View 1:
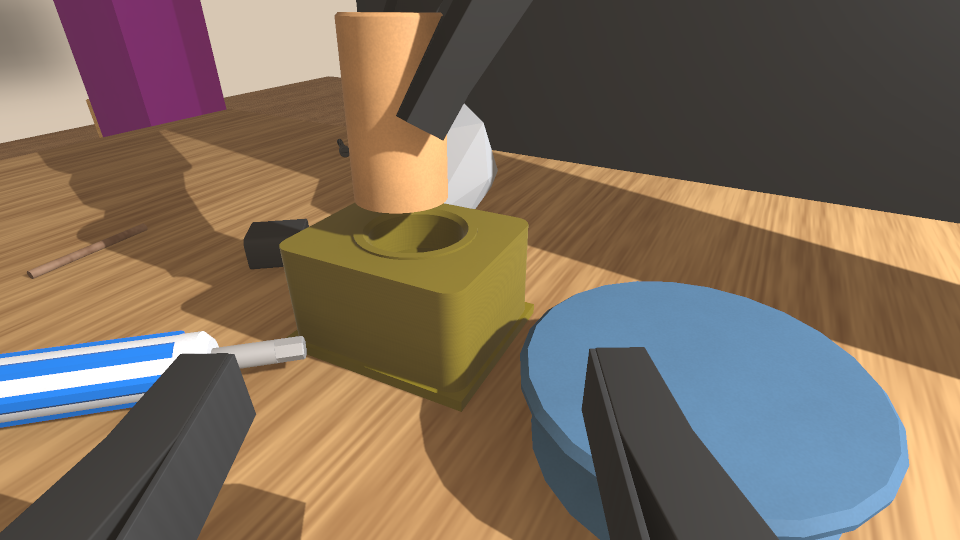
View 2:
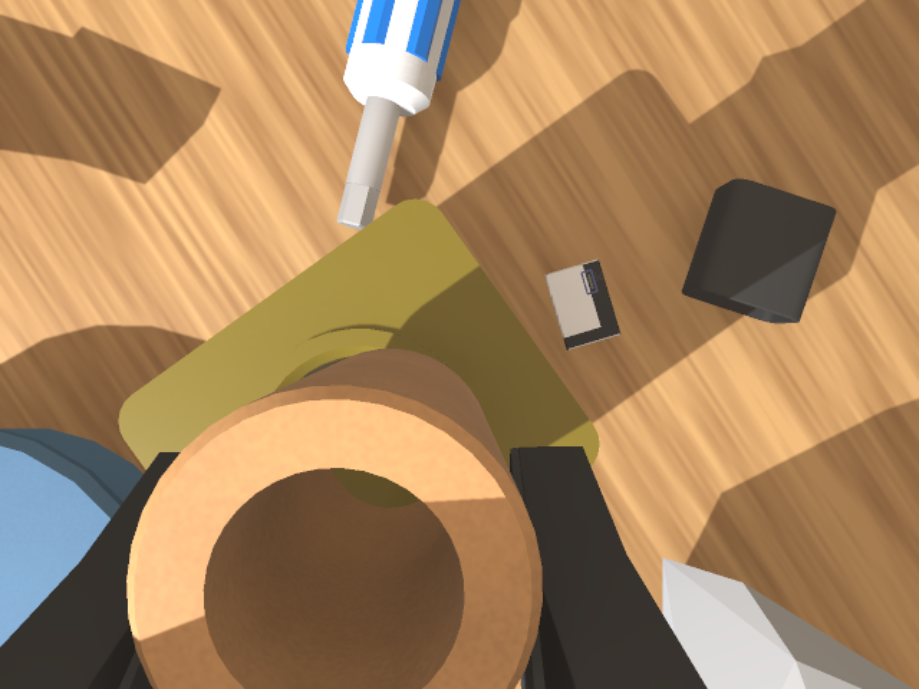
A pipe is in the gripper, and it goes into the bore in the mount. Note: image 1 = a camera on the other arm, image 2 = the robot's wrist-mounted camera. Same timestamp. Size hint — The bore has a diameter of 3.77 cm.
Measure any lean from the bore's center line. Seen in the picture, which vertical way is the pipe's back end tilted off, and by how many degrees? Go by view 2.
Down, 2°
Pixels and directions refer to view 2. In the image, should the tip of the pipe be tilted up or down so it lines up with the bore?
down
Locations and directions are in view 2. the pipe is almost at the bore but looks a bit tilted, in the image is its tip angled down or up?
its tip is angled up.
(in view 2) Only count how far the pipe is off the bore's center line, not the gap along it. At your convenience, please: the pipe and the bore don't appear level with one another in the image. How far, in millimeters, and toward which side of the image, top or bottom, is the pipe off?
Toward the top, 2.4 mm
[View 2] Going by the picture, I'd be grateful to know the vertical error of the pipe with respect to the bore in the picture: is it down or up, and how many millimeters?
Up, 2.4 mm
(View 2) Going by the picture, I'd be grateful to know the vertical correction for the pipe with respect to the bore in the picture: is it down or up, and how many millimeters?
Down, 2.4 mm
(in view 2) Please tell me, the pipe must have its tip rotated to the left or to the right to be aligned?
To the right.
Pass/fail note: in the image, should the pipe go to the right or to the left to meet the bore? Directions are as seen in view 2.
To the left
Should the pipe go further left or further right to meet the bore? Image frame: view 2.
left
